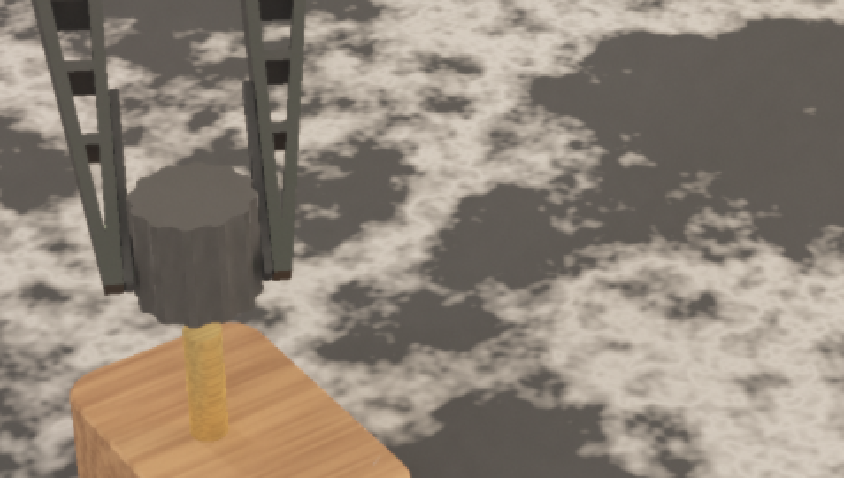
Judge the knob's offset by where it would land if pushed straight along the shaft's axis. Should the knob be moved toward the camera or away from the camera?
toward the camera

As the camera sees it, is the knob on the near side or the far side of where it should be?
the far side
